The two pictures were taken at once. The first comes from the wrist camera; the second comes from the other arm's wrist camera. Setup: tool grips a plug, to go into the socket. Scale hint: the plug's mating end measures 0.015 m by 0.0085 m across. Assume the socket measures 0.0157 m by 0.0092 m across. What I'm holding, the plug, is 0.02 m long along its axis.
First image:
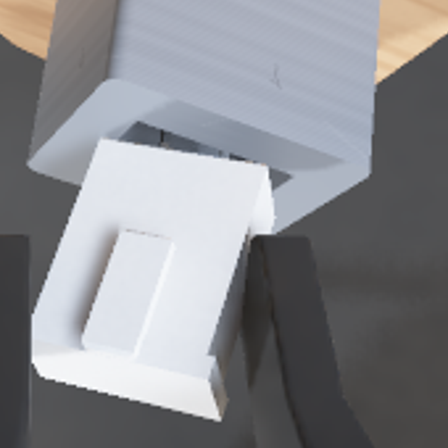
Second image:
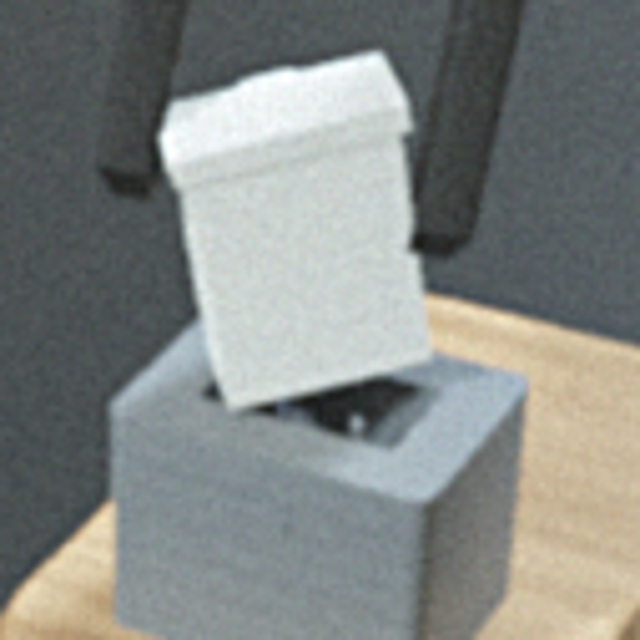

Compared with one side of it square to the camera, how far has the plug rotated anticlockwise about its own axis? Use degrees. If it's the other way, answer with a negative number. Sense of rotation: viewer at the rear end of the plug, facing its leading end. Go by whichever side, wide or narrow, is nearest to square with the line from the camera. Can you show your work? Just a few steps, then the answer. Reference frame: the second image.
Across its leading end, its midline runs from (220, 385) to (419, 336)
Square to the camera, that would run from (219, 379) to (421, 342)
So it's rolled about 6° anticlockwise
Final answer: 6
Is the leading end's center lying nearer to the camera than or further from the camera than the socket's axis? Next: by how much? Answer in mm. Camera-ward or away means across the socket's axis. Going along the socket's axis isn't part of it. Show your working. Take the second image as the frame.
The second image: leading end at (319, 361), socket at (321, 394)
The first image: leading end at (189, 175), socket at (192, 169)
Let g be the gap along the axis, d the offset away from the second image's camera, and s the offset to the right in the second image
s ≈ -0.2 mm
In the second image it looks 2.4 mm out along the axis: 0.86 g + 0.52 d = 2.4
In the first image it looks 0.6 mm out along the axis: 0.88 g - 0.47 d + 0.01 s = 0.6
Solving: g = 1.7 mm, d = 1.8 mm
Final answer: 1.8 mm further
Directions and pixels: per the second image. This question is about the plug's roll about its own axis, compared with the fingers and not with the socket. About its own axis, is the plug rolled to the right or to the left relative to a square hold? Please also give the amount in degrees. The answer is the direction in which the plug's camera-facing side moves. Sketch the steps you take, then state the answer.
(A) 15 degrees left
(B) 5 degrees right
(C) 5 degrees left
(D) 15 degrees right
Across its leading end, its midline runs from (220, 385) to (419, 336)
Square in the fingers, that would run from (219, 372) to (421, 350)
So it's rolled about 15° to the right
Final answer: D
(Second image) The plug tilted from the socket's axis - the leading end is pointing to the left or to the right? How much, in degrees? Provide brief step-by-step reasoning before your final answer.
Leading end at (319, 361)
20 mm back along its center line: (277, 107)
If it were straight, that would be at (331, 105)
The difference has a component of 54.0 px to the left
At about 14.5 px/mm, that's 54.0 / 14.5 = 3.7 mm
Its rear end leans asin(3.7 / 20) = 11° that way, so its leading end points to the right
Final answer: 11 degrees right
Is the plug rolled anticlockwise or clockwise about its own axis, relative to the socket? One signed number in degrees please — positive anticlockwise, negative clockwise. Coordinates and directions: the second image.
37
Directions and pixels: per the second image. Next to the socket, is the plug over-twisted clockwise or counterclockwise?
counterclockwise
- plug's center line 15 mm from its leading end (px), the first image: (137, 324)
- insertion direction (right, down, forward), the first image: [0.15, -0.92, 0.35]
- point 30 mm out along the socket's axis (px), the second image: (339, 0)
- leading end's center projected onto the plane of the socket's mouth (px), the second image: (319, 380)
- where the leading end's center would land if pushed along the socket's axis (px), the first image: (191, 159)
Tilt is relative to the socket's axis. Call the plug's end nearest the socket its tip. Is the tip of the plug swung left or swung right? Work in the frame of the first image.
It's swung right.
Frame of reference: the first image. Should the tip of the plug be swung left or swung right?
It should be swung left.
